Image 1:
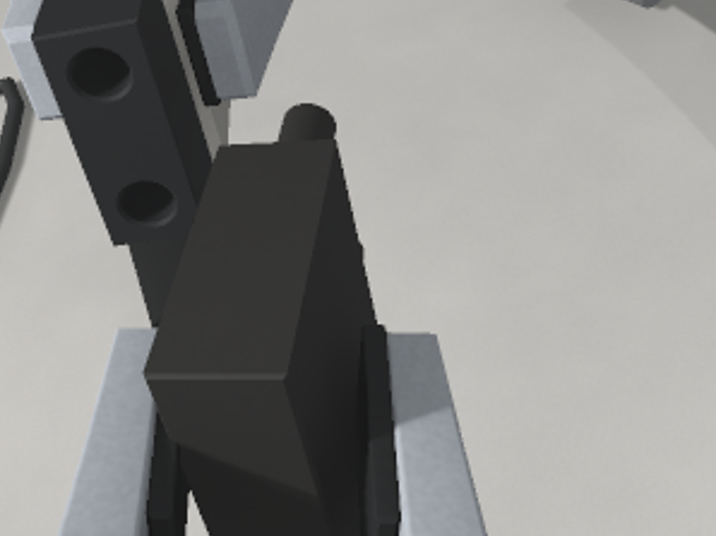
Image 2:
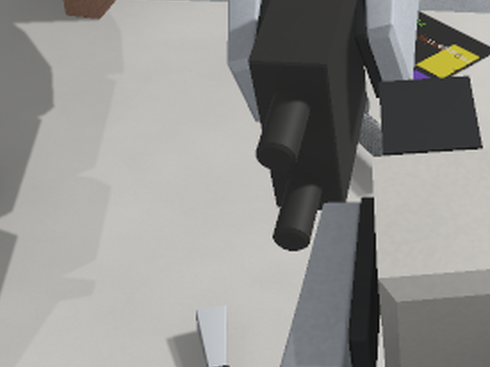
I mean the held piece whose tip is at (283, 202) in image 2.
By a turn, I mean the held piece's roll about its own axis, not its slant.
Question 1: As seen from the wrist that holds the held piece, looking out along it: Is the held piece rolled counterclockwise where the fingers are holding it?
yes
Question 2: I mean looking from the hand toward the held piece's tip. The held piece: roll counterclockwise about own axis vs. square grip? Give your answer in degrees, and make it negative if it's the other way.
+13
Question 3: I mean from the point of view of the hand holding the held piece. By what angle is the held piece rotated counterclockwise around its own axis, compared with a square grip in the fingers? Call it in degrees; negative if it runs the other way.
+13
